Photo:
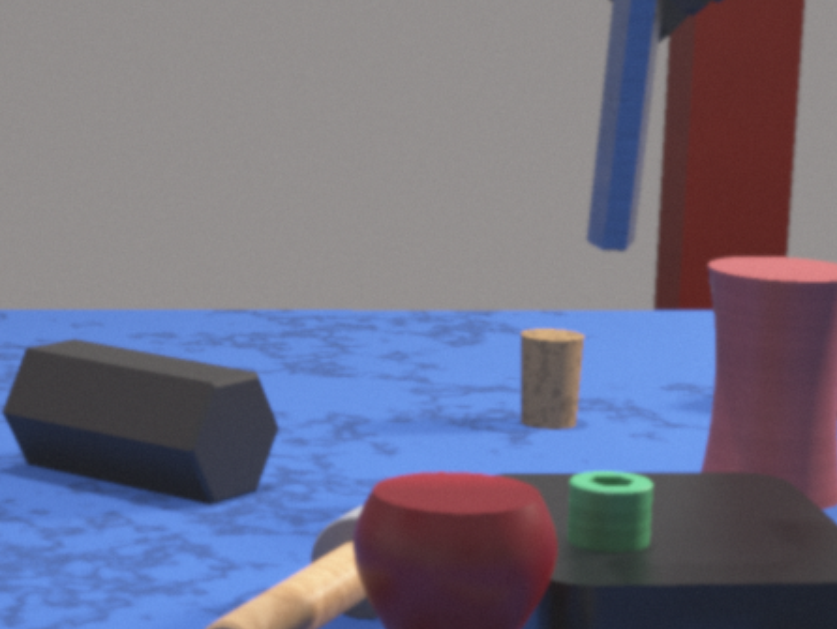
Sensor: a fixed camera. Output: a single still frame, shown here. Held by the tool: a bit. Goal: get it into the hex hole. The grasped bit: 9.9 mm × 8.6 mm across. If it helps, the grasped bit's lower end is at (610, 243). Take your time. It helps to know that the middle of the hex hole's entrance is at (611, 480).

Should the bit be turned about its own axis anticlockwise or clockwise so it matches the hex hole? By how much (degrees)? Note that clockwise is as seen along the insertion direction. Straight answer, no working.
0°
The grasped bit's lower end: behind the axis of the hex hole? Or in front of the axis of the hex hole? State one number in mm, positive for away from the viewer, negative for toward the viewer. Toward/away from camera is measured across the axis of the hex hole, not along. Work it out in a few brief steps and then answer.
Lower end at (610, 243), hex hole at (611, 480)
Gap along the axis ≈ 49.4 mm
Pushed straight in, it lands at (598, 481)
Its miss has a component of 1.1 px toward the viewer
Scale that way ≈ 1.15 px/mm
Offset = 1.1 / 1.15 = 1.0 mm
So: -1.0
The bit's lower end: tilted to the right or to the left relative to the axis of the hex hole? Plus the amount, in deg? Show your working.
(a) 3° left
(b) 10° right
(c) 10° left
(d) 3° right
Lower end at (610, 243)
30 mm back along its center line: (626, 101)
If it were straight, that would be at (617, 93)
The difference has a component of 9.2 px to the right
At about 5.07 px/mm, that's 9.2 / 5.07 = 1.8 mm
Its tail end leans asin(1.8 / 30) = 3° that way, so its lower end points to the left
So: a
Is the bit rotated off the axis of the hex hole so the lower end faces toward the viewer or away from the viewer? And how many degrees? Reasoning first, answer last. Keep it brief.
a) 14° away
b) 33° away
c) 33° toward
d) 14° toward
If it were straight, the bit would be seen about 82° from end-on
It's seen about 68° from end-on
Its tail end leans 82 - 68 = 14° toward the viewer, so its lower end points away from the viewer
So: a
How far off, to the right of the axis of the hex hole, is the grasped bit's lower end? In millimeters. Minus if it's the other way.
-2.7
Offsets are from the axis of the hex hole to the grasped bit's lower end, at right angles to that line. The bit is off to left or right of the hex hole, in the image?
Left
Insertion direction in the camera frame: [-0.05, 0.96, 0.26]
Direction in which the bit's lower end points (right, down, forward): [-0.11, 0.87, 0.49]
